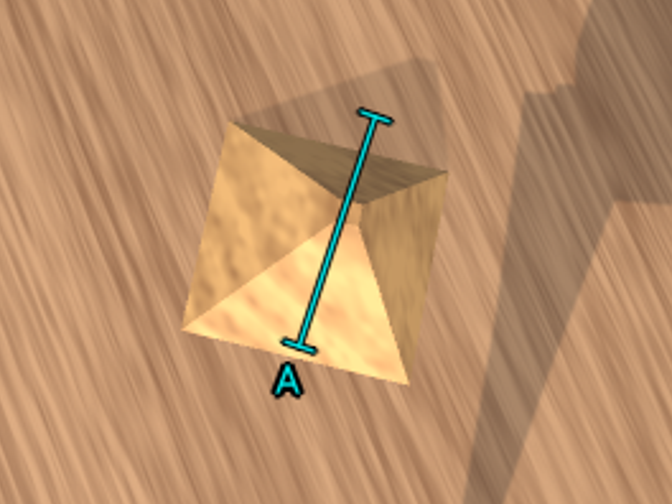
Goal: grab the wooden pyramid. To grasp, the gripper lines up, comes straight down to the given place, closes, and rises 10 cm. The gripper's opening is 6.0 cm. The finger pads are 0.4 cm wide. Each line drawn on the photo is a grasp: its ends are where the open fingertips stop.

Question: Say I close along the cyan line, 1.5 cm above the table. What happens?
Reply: It slips out of the fingers as they lift.
